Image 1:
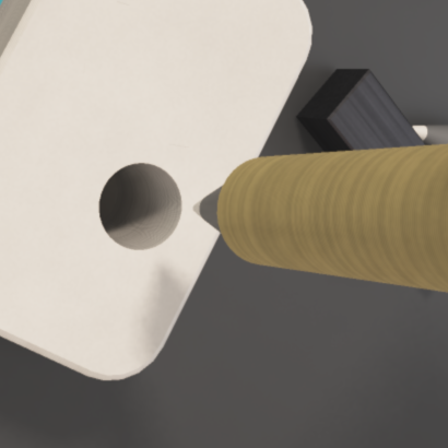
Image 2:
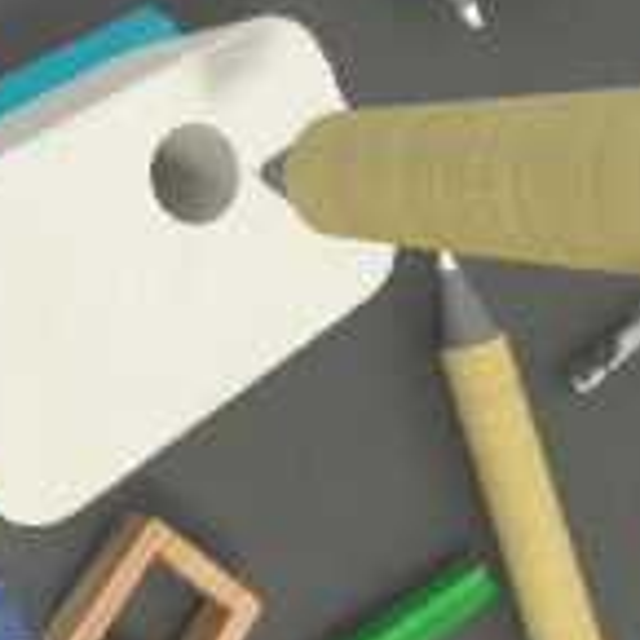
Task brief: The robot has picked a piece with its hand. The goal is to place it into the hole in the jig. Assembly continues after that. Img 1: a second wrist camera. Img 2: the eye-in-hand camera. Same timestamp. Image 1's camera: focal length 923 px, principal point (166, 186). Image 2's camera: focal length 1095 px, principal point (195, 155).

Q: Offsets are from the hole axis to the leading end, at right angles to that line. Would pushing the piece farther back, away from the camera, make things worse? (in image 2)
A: No
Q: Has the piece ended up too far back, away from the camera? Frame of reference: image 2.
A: No
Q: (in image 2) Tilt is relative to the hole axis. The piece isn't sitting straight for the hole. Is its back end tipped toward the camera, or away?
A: Toward
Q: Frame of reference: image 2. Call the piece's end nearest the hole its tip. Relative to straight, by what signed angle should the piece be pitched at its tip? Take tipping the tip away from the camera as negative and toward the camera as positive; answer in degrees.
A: +5.2°
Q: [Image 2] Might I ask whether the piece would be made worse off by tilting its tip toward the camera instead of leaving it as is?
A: No
